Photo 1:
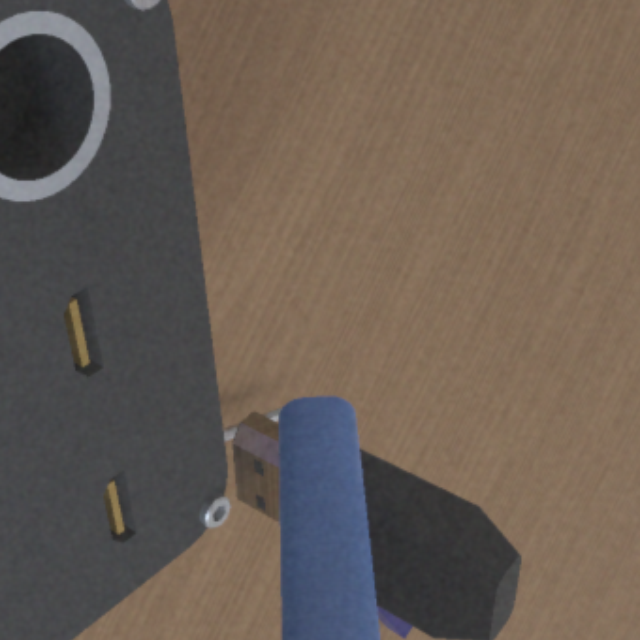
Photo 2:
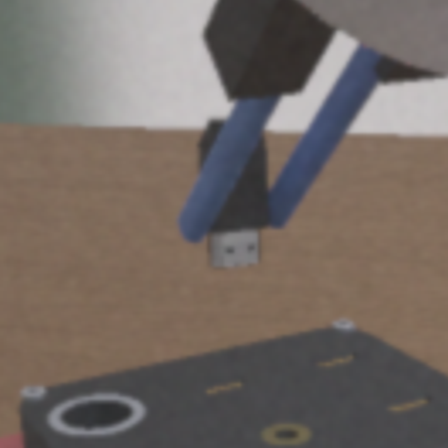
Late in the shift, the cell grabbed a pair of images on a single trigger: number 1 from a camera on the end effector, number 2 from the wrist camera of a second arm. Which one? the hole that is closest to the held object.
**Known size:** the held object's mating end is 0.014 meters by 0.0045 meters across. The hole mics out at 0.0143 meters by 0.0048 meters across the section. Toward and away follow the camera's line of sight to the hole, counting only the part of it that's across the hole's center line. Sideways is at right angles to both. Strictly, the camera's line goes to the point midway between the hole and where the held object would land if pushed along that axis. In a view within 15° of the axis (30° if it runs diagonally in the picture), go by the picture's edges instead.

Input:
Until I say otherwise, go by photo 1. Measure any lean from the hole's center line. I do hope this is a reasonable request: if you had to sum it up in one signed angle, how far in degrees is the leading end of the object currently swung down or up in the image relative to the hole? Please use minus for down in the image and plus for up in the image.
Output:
-3°
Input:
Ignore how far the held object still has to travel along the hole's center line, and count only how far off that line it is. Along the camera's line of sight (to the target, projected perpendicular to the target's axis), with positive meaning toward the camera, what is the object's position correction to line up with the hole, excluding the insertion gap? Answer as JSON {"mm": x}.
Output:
{"mm": 4}
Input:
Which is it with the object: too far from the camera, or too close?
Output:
Too far from the camera, 4 mm.
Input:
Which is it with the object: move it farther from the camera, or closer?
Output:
Move it closer to the camera, 4 mm.
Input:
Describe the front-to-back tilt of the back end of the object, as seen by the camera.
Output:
Leaning away from the camera
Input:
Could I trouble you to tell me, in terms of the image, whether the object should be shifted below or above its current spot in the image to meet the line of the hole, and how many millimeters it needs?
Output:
Above, 3 mm
